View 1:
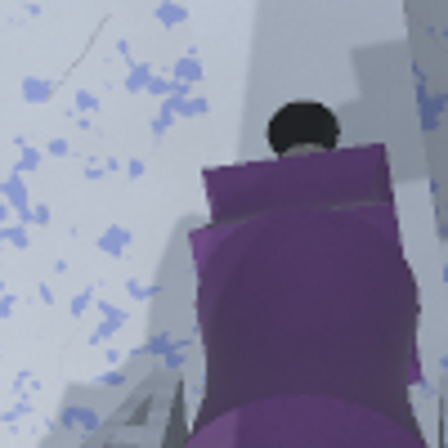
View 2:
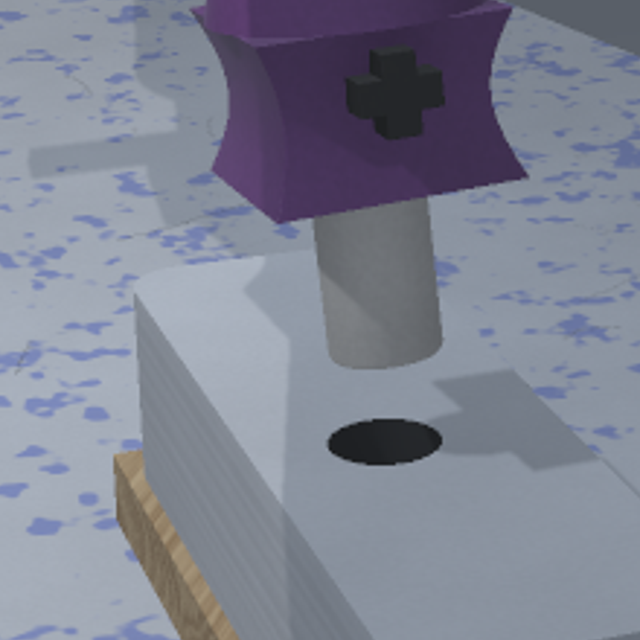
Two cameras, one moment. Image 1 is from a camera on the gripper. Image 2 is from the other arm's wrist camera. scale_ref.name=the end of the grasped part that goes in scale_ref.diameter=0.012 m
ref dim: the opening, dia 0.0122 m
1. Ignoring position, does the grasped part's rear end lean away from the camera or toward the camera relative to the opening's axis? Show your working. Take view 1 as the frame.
If it were straight, the grasped part would be seen about 32° from end-on
It's seen about 27° from end-on
Its rear end leans 32 - 27 = 5° toward the camera, so its tip points away from the camera
=> toward

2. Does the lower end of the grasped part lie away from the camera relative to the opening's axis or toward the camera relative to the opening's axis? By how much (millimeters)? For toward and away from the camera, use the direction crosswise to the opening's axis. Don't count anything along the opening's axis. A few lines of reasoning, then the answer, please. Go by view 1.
View 1: tip at (308, 177), opening at (303, 132)
View 2: tip at (386, 351), opening at (384, 441)
Let g be the gap along the axis, d the offset away from view 1's camera, and s the offset to the right in view 1
s ≈ -0.1 mm
In view 1 it looks 7.0 mm out along the axis: 0.49 g + 0.87 d = 7.0
In view 2 it looks 9.4 mm out along the axis: 0.91 g - 0.4 d + 0.1 s = 9.4
Solving: g = 11.1 mm, d = 1.8 mm
=> away, 1.8 mm

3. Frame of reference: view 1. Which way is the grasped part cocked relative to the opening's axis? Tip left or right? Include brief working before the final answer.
Tip at (308, 177)
50 mm back along its center line: (306, 374)
If it were straight, that would be at (338, 403)
The difference has a component of 27.7 px left
At about 8.56 px/mm, that's 27.7 / 8.56 = 3.2 mm
Its rear end leans asin(3.2 / 50) = 4° that way, so its tip points right
=> right
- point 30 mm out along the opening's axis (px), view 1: (317, 237)
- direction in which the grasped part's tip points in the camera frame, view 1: [0.04, -0.27, 0.96]
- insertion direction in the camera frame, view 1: [-0.04, -0.35, 0.94]
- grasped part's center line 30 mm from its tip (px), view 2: (354, 70)
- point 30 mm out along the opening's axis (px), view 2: (378, 173)
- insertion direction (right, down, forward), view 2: [-0.02, 0.94, 0.33]
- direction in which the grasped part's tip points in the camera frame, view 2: [0.07, 0.96, 0.28]
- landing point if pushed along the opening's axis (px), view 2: (388, 448)
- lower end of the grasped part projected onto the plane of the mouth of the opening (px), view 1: (304, 142)

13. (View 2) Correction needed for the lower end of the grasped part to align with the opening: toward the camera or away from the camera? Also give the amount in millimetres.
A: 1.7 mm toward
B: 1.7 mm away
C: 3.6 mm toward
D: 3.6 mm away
B

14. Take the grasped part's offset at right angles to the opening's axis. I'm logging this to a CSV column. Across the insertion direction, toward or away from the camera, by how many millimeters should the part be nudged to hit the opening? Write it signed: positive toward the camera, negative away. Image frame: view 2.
-1.7
